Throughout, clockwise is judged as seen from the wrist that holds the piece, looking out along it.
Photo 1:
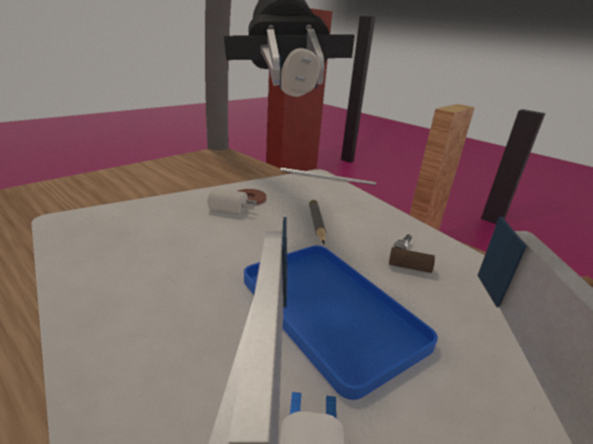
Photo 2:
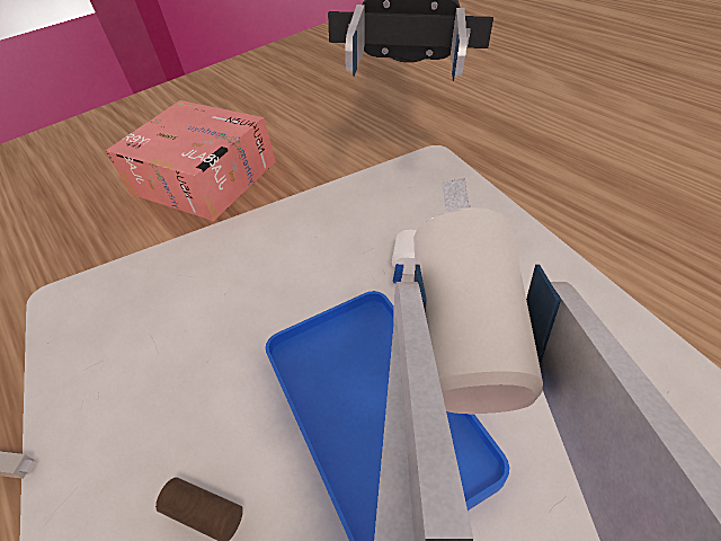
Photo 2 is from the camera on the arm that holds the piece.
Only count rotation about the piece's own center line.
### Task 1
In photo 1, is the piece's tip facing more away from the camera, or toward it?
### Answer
Toward
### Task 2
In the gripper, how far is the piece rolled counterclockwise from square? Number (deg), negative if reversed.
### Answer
19.2
